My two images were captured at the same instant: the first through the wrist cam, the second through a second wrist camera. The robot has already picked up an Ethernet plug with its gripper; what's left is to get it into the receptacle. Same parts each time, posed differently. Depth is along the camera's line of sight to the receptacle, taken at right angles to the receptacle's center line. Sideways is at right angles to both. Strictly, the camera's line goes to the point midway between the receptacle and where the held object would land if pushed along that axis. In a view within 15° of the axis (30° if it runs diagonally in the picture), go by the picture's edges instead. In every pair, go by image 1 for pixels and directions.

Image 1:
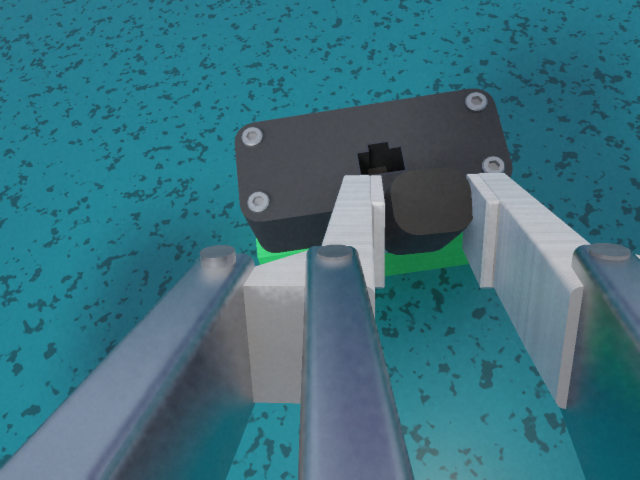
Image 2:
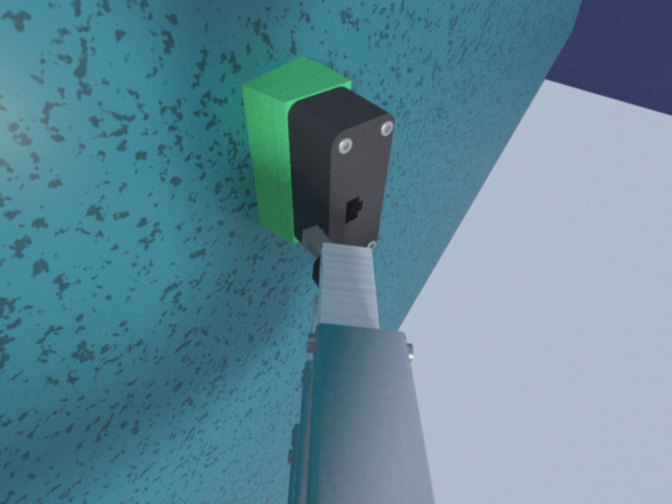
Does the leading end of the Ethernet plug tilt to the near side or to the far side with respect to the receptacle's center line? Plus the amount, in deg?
5° to the far side
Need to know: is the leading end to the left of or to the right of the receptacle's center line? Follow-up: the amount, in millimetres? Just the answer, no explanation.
7.1 mm right
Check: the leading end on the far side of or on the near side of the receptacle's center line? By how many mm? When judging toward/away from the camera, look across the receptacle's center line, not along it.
22.9 mm to the near side
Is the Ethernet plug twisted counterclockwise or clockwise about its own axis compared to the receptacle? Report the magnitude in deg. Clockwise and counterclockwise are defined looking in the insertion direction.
1° clockwise
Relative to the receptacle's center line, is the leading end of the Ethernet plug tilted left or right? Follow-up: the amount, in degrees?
8° left

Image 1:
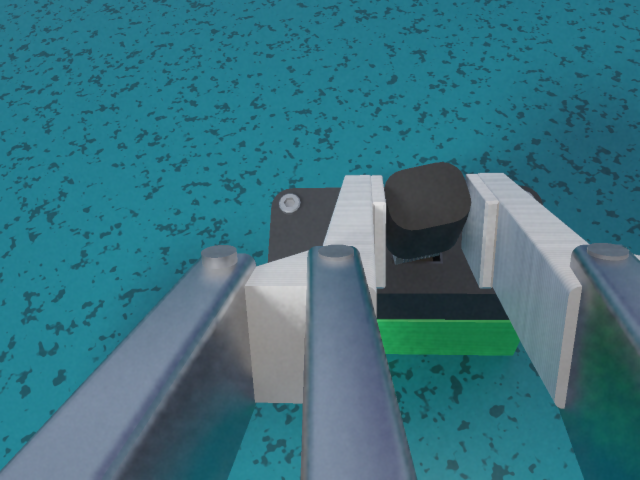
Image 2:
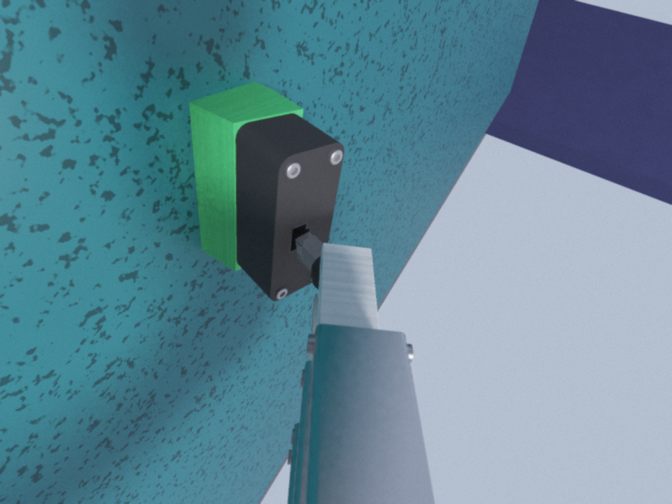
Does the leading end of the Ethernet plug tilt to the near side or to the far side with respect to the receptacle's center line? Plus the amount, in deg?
3° to the far side
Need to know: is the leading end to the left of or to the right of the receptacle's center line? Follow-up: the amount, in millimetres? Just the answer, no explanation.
0.7 mm left
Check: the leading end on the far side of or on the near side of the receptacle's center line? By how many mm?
2.4 mm to the near side
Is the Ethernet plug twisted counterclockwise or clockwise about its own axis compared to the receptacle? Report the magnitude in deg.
13° counterclockwise

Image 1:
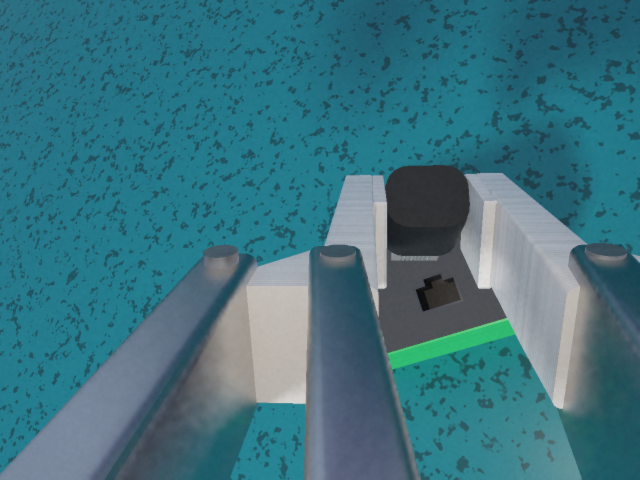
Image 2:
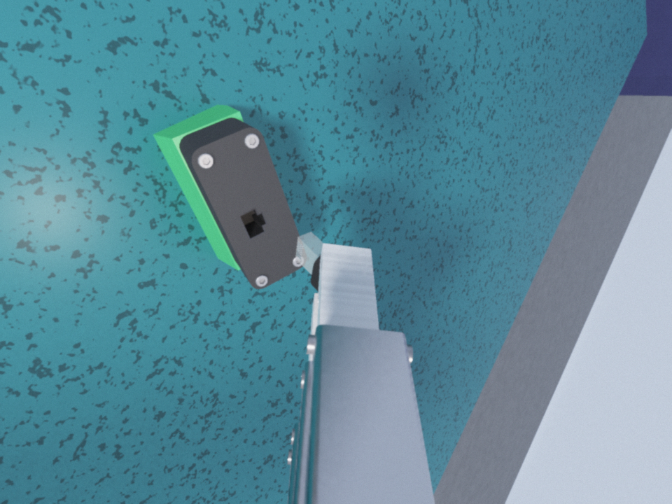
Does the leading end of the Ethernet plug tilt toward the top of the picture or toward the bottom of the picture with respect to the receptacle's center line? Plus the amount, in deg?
12° down
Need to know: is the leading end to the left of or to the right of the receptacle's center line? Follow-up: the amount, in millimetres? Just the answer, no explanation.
0.9 mm left
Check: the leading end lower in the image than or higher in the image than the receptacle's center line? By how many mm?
11.0 mm higher
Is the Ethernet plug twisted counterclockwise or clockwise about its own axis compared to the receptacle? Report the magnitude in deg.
16° clockwise
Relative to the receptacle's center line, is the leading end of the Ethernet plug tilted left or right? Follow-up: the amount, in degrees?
16° left

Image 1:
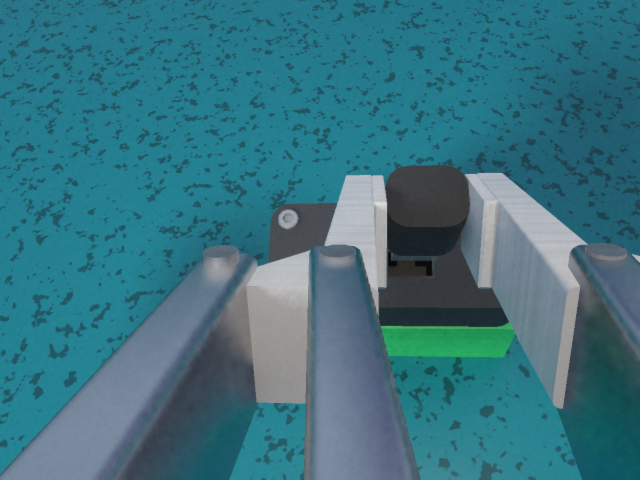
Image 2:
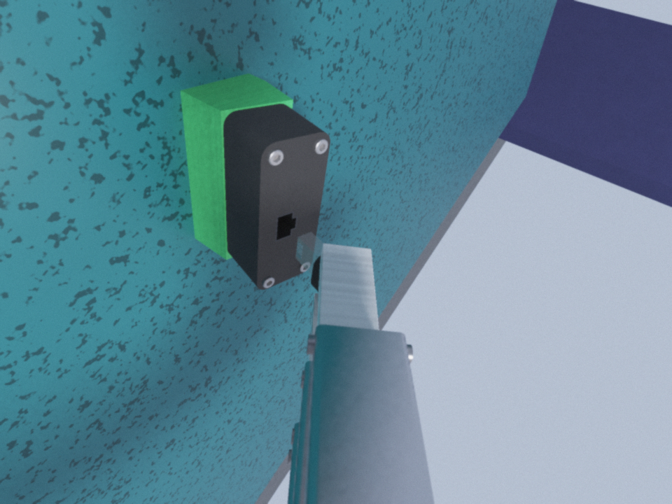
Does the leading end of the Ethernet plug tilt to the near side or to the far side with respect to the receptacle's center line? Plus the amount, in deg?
0°
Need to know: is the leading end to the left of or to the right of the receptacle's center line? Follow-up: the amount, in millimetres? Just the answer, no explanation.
0.0 mm
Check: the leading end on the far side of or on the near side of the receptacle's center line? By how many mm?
0.0 mm
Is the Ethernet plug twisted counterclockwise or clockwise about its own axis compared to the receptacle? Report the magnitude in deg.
0°
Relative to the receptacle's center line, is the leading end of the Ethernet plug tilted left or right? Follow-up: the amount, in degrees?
0°

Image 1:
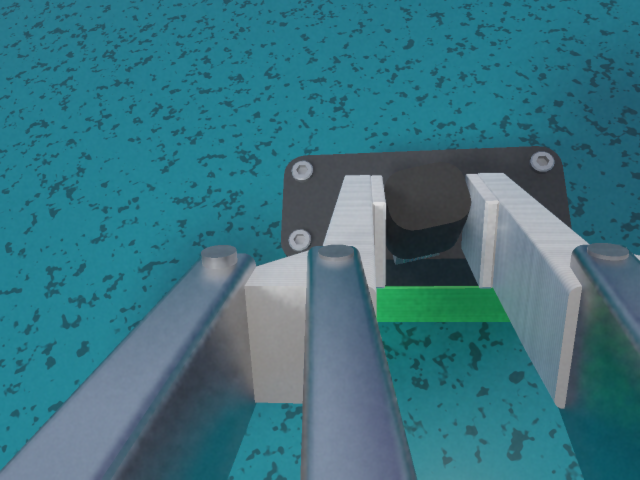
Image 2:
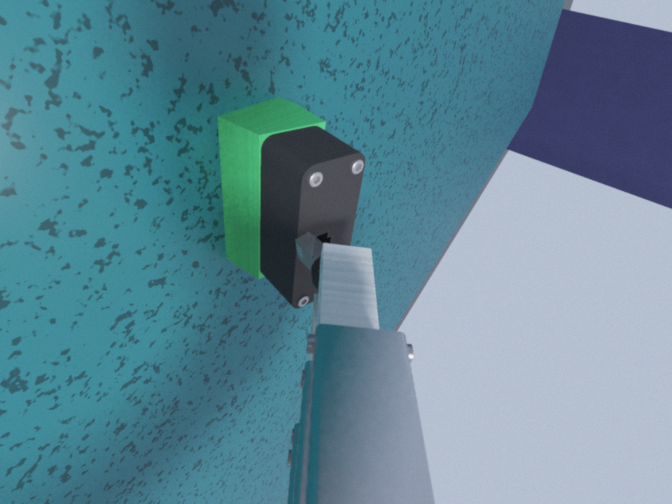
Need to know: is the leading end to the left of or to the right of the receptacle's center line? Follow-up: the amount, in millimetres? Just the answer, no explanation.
3.3 mm left
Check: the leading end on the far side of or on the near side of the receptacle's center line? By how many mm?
10.8 mm to the near side
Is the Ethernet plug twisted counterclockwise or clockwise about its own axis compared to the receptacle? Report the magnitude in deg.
13° counterclockwise
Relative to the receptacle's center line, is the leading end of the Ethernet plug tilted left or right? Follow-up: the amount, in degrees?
2° left

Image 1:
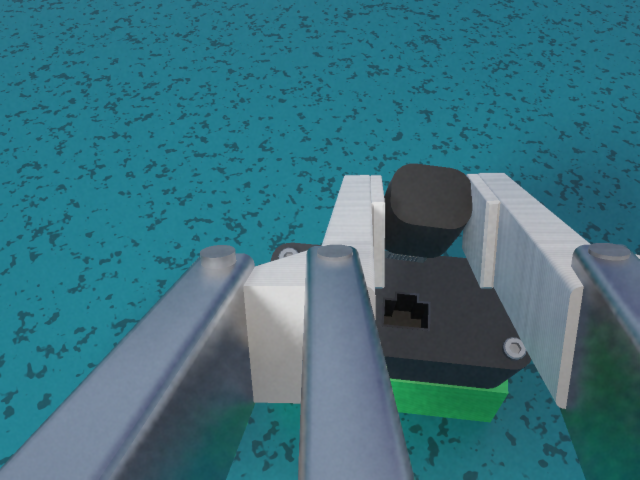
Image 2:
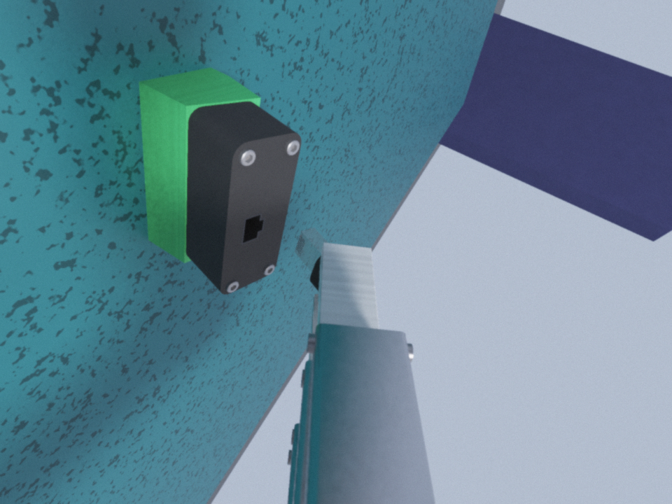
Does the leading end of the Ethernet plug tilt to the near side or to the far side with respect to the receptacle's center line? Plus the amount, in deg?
5° to the far side
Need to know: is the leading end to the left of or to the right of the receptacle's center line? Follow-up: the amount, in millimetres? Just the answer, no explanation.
6.4 mm left
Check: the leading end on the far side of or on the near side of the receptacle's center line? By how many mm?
10.2 mm to the far side
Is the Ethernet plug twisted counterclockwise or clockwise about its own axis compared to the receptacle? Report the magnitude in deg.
1° clockwise
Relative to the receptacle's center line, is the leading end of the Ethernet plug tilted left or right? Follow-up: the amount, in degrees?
5° left
